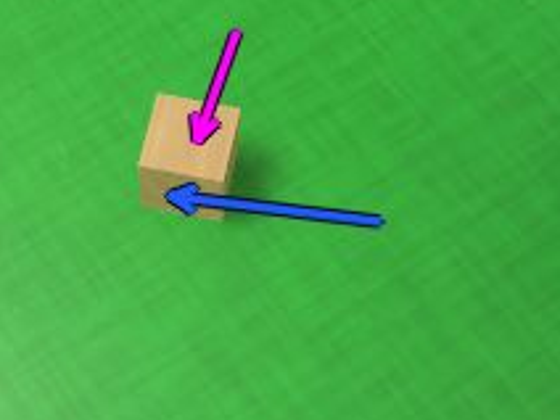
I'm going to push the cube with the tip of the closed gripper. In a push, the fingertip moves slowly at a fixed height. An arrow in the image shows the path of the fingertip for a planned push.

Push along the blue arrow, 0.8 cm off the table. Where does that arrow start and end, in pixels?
From (378, 221) to (171, 196)

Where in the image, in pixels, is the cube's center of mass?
(189, 158)

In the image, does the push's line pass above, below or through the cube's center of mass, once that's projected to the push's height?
Below it

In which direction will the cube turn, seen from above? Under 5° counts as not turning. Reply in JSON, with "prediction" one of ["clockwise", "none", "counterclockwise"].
{"prediction": "clockwise"}
